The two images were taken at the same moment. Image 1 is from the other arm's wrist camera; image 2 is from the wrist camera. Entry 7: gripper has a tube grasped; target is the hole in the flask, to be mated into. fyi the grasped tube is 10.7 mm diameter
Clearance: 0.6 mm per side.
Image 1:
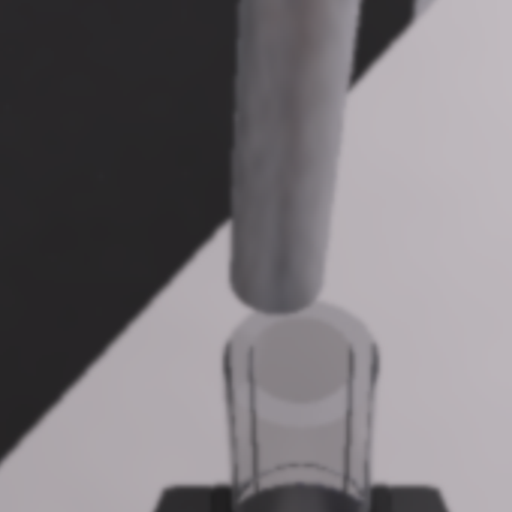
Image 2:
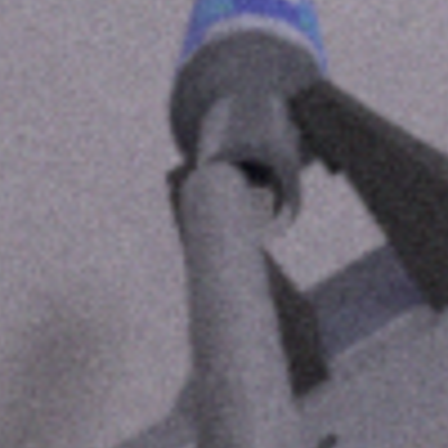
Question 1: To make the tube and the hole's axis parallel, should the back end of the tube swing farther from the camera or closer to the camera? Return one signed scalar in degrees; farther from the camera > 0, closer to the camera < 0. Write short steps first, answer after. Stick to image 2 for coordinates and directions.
If it were straight, the tube would be seen about 20° from end-on
It's seen about 20° from end-on
Its back end leans 20 - 20 = 0°
So: 0

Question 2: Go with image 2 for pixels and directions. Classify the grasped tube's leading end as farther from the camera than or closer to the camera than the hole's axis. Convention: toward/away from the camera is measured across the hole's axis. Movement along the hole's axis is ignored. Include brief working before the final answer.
Image 2: tip at [215, 196], hole at [247, 195]
Image 1: tip at [276, 277], hole at [301, 358]
Let g be the gap along the axis, d the offset away from image 2's camera, and s the offset to the right in image 2
s ≈ -5.1 mm
In image 2 it looks 0.3 mm out along the axis: 0.34 g + 0.94 d + 0.03 s = 0.3
In image 1 it looks 8.6 mm out along the axis: 0.64 g - 0.62 d - 0.46 s = 8.6
Solving: g = 7.6 mm, d = -2.3 mm
So: Closer

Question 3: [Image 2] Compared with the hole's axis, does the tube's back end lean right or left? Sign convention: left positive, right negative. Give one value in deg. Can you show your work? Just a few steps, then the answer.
Tip at [215, 196]
50 mm back along its center line: [234, 343]
If it were straight, that would be at [199, 347]
The difference has a component of 35.0 px right
At about 8.52 px/mm, that's 35.0 / 8.52 = 4.1 mm
Its back end leans asin(4.1 / 50) = 5° that way, so its tip points left
So: -5
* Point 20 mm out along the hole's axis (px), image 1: [301, 223]
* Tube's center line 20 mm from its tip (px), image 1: [288, 138]
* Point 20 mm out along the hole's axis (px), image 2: [246, 243]
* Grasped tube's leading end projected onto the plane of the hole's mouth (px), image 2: [217, 179]
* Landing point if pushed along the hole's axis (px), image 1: [277, 324]

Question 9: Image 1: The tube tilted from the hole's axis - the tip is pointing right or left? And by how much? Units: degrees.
4° left

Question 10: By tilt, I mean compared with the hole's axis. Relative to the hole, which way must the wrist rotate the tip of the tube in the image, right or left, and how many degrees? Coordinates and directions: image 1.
Right, 4 degrees
